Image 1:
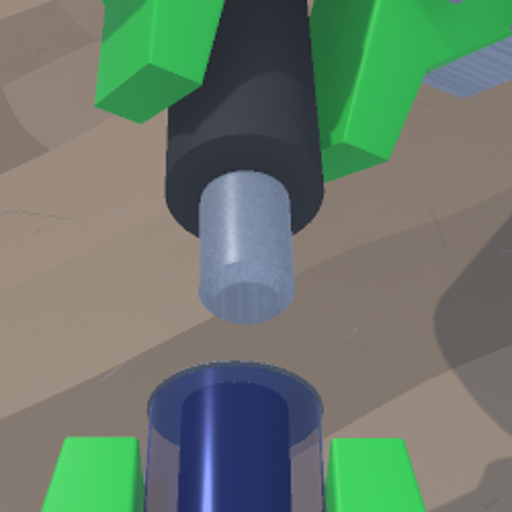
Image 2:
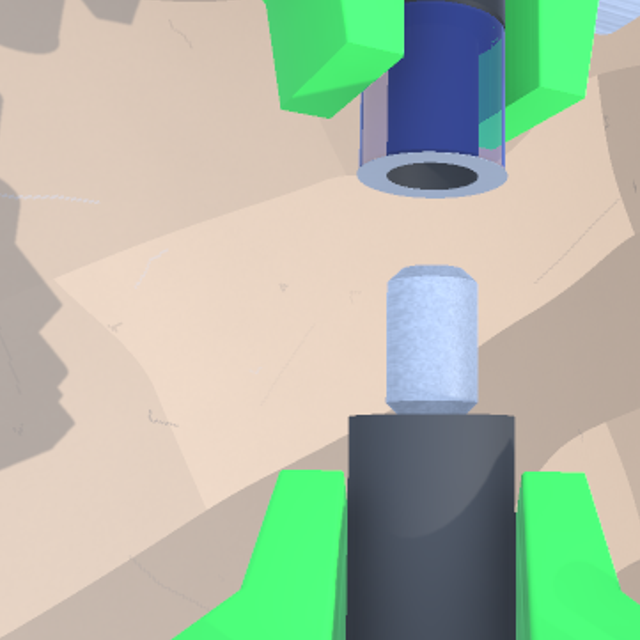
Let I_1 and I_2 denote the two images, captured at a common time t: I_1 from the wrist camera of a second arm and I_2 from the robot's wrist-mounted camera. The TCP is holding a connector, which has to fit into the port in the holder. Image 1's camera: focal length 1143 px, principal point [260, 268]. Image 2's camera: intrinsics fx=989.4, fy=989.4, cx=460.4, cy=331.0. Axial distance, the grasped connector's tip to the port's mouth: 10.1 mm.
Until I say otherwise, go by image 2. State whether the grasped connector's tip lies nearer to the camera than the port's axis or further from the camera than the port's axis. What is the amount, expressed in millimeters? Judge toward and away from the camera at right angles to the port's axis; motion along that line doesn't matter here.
Nearer, 2.4 mm

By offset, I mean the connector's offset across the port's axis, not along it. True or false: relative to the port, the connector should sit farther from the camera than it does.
True

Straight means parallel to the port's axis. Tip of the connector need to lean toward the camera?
No
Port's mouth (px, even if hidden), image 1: [235, 412]
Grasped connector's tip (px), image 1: [247, 304]
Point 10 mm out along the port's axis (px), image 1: [235, 319]
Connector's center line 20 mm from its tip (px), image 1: [243, 152]
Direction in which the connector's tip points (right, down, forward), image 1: [0.03, 0.75, -0.66]
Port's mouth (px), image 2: [432, 176]
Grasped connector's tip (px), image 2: [432, 270]
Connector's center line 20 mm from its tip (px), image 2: [431, 480]
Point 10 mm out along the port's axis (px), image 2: [431, 274]
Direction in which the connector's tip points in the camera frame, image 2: [0.00, -0.99, 0.12]
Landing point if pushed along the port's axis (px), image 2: [433, 169]
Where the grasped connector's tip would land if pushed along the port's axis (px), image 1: [247, 398]

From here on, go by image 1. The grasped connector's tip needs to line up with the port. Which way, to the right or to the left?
Left

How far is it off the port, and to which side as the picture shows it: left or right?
1.0 mm to the right
